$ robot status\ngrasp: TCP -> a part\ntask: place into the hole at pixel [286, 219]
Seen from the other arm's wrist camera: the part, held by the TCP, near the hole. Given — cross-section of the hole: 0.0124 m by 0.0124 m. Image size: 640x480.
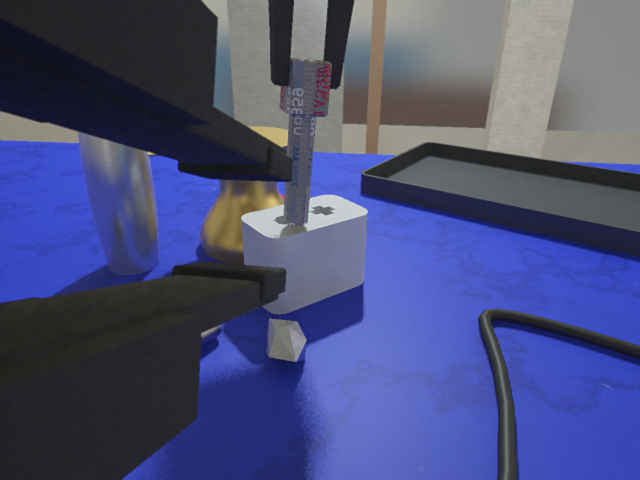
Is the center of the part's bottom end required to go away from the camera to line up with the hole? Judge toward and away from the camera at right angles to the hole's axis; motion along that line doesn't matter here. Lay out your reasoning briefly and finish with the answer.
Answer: Tip at (295, 221), hole at (286, 219)
Gap along the axis ≈ 3.0 mm
Pushed straight in, it lands at (295, 226)
Its miss has a component of 7.3 px towards the camera
Scale that way ≈ 0.77 px/mm
Offset = 7.3 / 0.77 = 9.5 mm
=> yes
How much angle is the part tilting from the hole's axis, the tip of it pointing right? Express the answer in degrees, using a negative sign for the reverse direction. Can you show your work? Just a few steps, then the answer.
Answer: Tip at (295, 221)
50 mm back along its center line: (302, 119)
If it were straight, that would be at (294, 120)
The difference has a component of 8.5 px right
At about 2.19 px/mm, that's 8.5 / 2.19 = 3.9 mm
Its rear end leans asin(3.9 / 50) = 4° that way, so its tip points left
=> -4
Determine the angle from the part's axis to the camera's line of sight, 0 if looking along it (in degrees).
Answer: 71°
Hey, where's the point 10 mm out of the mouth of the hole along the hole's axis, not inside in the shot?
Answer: (286, 201)
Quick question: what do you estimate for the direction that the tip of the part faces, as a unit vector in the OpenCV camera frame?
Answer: [-0.08, 0.93, 0.37]
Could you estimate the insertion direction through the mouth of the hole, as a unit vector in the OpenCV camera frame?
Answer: [-0.01, 0.90, 0.43]
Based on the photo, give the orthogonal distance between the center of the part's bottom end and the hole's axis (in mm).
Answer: 10.5 mm
